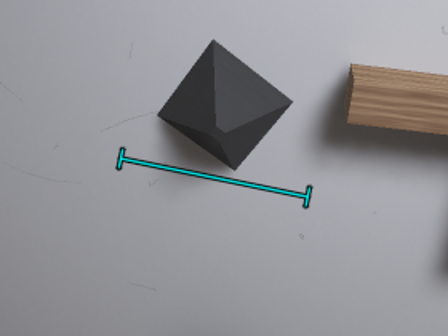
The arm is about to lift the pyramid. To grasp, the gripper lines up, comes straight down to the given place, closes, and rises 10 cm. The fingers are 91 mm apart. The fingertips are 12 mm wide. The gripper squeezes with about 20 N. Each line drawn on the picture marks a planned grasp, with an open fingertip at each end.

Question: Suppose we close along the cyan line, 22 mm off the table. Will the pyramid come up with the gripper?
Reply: No
